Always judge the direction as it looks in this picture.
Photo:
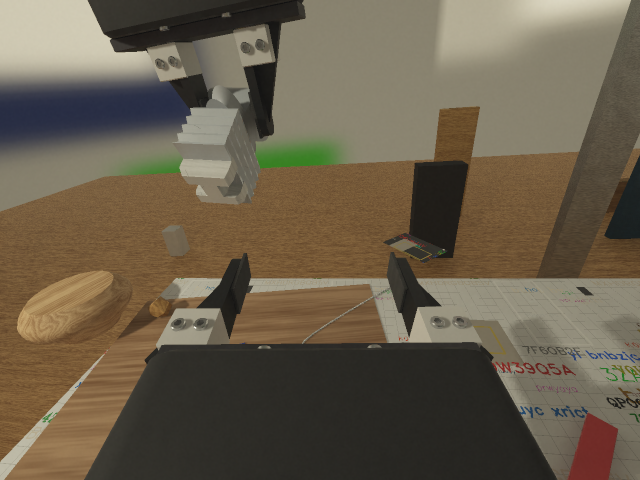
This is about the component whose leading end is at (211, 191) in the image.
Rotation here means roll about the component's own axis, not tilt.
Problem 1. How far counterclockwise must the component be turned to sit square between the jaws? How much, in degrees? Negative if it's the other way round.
7
